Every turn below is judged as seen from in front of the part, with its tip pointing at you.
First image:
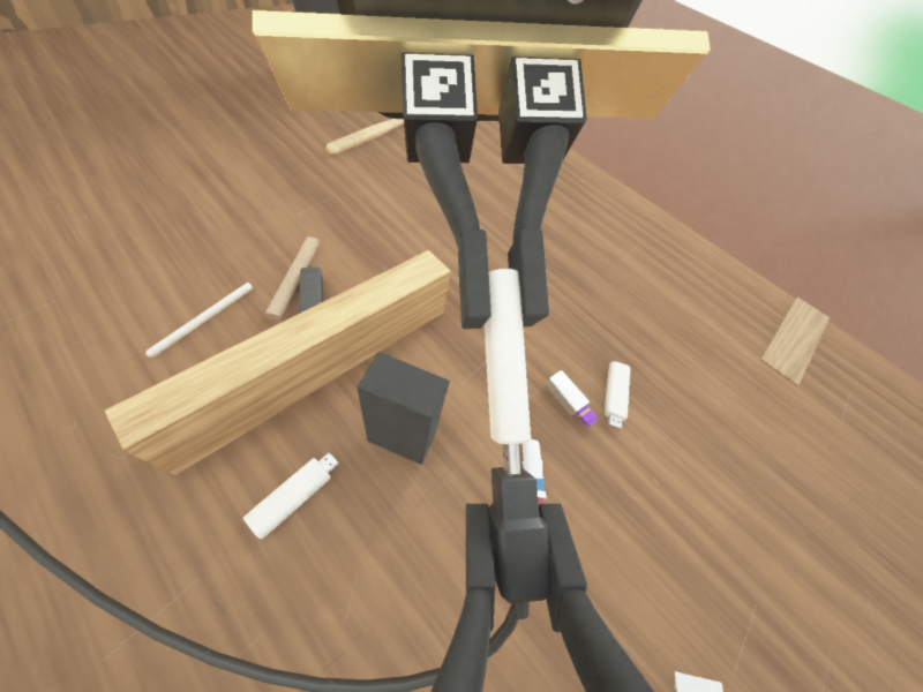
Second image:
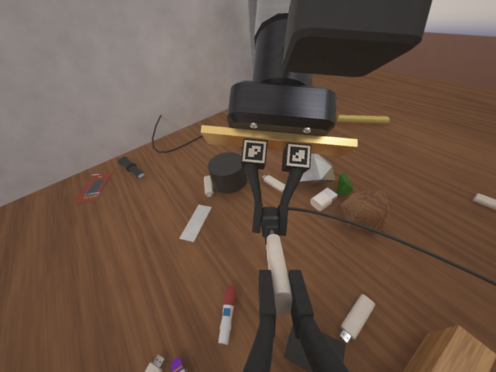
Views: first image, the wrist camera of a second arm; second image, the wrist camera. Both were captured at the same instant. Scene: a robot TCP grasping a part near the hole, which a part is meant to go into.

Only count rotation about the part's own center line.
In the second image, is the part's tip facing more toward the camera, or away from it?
away
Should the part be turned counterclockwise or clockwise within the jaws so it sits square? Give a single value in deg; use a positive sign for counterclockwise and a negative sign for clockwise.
0
